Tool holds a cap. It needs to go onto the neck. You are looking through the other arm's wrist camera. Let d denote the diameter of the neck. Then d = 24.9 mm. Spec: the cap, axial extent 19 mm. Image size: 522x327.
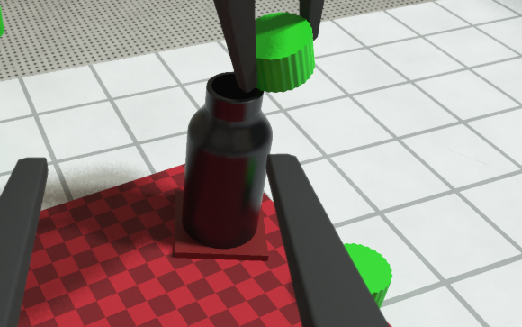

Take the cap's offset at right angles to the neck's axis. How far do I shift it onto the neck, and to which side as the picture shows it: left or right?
17.8 mm to the left

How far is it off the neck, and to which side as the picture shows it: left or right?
17.8 mm to the right

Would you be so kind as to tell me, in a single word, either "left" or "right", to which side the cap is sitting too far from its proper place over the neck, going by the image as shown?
right

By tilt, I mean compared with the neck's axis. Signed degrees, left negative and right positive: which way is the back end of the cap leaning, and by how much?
-13°

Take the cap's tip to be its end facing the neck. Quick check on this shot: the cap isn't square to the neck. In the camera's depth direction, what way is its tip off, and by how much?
Away from the camera, 13°

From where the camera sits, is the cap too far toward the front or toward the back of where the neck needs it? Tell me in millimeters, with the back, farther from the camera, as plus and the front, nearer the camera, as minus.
+10.9 mm
